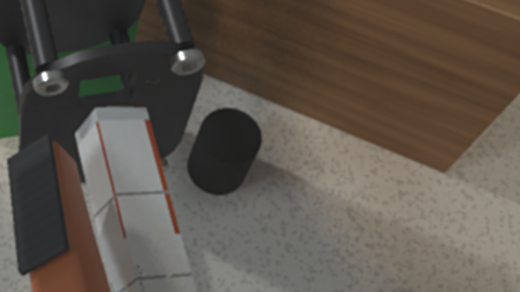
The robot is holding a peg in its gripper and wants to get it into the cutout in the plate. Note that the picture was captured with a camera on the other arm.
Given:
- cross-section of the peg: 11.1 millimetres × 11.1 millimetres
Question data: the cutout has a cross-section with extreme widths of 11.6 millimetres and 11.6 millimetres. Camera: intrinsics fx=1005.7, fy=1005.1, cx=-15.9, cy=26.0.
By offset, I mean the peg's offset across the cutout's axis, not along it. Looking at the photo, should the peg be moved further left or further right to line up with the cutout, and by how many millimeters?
Further right, 0.9 mm

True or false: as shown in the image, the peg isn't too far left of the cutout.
False

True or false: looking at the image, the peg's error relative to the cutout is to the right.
False

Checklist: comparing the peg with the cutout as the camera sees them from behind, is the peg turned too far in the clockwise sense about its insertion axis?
Yes
